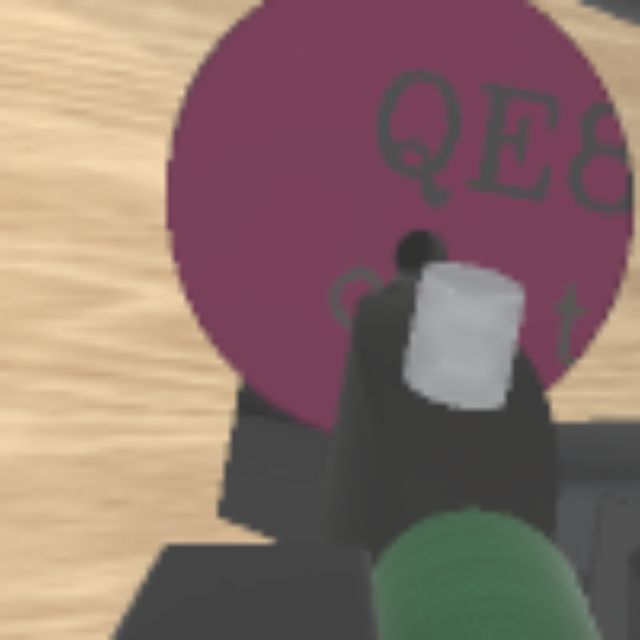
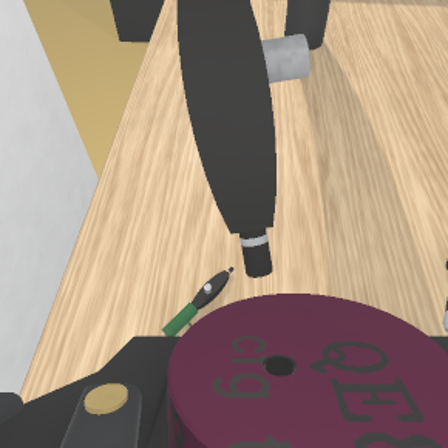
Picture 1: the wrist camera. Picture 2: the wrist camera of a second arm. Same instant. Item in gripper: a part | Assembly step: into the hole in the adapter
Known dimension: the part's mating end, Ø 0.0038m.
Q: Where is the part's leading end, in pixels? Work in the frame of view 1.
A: (399, 306)
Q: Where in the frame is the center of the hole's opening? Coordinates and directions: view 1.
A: (421, 257)
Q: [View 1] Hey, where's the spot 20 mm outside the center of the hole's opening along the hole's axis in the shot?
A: (467, 297)
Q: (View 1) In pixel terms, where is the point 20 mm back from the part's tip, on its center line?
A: (424, 414)
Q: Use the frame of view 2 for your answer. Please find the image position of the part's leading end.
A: (259, 272)
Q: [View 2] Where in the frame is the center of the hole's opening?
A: (279, 364)
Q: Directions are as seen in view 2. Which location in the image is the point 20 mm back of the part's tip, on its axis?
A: (235, 129)
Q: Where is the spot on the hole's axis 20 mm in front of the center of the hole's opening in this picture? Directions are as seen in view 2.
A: (280, 216)
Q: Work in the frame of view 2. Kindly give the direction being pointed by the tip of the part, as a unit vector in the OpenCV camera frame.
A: [0.17, 0.99, 0.04]
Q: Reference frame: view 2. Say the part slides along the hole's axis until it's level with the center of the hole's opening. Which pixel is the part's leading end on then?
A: (259, 350)
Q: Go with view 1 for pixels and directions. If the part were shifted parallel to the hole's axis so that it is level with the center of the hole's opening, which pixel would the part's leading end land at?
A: (379, 283)
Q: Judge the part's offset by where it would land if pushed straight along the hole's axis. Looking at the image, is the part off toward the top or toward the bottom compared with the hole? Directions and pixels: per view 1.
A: It's off toward the bottom of the image.
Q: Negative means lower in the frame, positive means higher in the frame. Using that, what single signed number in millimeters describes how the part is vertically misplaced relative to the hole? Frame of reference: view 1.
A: -2.0 mm
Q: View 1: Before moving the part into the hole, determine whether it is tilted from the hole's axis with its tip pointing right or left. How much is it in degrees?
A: 4° right
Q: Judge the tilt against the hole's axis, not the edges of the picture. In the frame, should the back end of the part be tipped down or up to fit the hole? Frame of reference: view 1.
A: up
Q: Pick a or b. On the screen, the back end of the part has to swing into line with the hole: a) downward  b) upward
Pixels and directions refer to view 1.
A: b
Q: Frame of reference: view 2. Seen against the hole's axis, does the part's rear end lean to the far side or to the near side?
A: far side
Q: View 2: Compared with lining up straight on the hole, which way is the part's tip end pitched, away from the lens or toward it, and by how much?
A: Toward the lens, 2°
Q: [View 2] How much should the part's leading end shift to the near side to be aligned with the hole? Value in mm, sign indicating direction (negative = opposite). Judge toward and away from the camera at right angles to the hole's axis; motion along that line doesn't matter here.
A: 2.9
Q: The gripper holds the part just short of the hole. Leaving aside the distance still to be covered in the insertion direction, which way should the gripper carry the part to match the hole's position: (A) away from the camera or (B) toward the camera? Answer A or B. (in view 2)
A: B
